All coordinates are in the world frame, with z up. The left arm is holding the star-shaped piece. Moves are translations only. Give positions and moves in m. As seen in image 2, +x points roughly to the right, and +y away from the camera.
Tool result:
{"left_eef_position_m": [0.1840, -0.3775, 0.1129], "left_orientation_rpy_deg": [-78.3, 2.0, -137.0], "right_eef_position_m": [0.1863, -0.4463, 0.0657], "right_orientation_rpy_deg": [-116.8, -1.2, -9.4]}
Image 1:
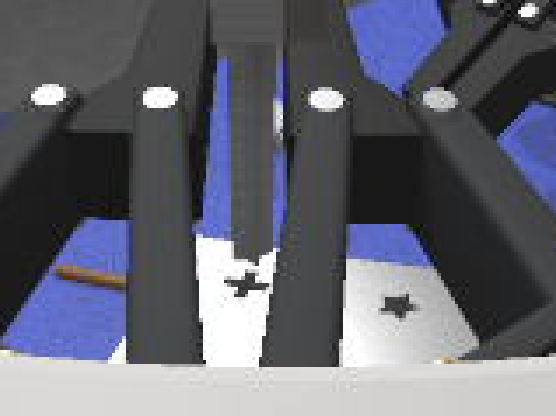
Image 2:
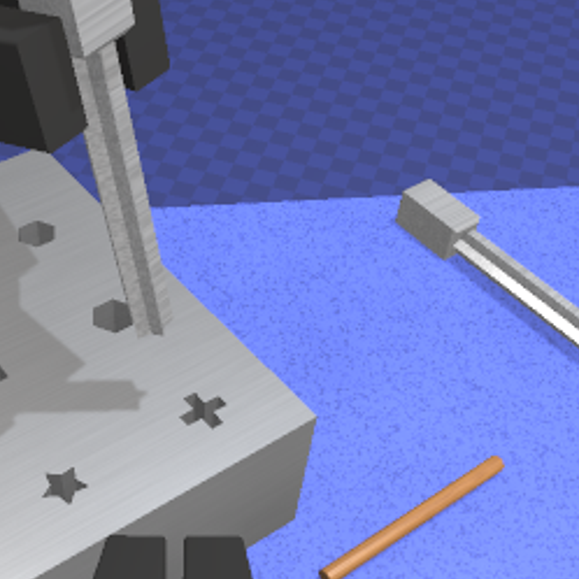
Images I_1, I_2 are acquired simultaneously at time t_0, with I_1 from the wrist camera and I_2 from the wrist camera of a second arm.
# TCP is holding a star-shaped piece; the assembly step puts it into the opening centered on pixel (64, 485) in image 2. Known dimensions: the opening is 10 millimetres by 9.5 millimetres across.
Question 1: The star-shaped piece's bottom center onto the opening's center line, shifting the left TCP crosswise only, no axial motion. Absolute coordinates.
[0.1622, -0.4016, 0.1129]
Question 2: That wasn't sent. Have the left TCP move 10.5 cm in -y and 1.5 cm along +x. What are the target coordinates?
[0.1990, -0.4825, 0.1129]
